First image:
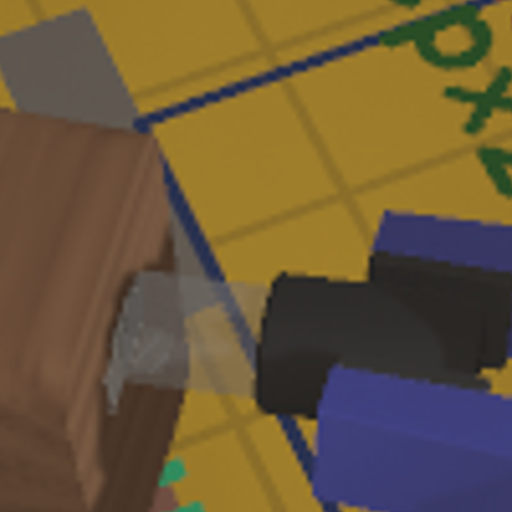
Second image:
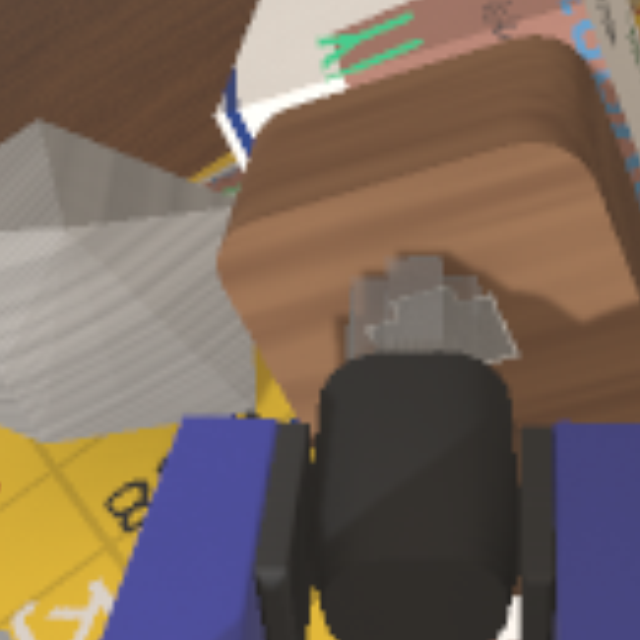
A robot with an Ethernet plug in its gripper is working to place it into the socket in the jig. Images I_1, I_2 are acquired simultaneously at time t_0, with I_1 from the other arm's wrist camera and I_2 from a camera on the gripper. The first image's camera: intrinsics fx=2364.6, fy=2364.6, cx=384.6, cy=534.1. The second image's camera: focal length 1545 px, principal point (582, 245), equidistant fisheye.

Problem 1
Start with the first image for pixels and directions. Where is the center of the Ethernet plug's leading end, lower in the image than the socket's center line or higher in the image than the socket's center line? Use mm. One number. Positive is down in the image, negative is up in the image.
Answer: -2.9
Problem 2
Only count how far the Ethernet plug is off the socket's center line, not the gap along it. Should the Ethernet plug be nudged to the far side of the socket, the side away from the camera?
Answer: Yes
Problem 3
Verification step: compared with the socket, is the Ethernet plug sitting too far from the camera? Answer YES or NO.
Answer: NO
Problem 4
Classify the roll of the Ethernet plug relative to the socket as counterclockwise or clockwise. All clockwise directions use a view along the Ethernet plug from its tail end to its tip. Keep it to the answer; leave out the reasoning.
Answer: Clockwise
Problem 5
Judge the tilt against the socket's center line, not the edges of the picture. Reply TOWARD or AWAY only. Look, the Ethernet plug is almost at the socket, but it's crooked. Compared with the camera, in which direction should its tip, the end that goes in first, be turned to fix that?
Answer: AWAY
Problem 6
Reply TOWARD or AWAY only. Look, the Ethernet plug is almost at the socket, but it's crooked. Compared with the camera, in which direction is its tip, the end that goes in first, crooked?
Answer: TOWARD
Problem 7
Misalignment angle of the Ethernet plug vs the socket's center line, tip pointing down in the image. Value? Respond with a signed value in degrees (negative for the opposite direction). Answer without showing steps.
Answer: 4
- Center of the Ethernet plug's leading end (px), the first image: (132, 325)
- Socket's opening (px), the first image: (124, 350)
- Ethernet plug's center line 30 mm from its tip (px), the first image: (402, 358)
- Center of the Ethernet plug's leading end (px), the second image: (415, 304)
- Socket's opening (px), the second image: (442, 341)
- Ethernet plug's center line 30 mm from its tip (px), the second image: (415, 531)
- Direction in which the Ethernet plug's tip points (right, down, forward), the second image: [-0.08, -0.55, 0.83]
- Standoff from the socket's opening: 1.7 mm
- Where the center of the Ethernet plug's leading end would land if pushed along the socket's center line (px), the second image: (417, 294)
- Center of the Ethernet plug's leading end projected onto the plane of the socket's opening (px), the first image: (118, 322)
